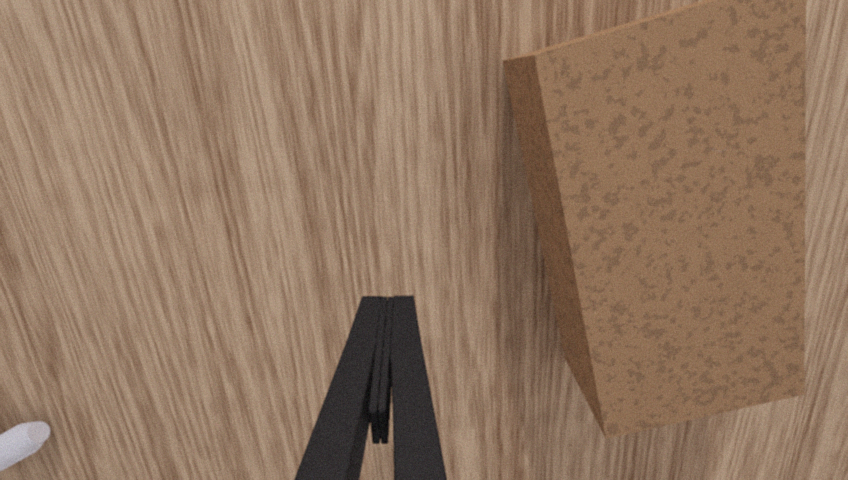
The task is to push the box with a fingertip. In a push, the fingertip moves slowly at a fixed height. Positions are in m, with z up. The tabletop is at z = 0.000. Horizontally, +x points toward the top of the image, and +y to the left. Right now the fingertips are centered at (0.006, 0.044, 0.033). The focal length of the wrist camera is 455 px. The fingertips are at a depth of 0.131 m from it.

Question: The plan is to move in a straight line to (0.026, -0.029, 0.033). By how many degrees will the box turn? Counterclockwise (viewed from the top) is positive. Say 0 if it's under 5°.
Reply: 0

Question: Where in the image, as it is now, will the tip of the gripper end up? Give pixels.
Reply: (653, 246)

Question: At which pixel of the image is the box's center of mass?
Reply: (649, 223)
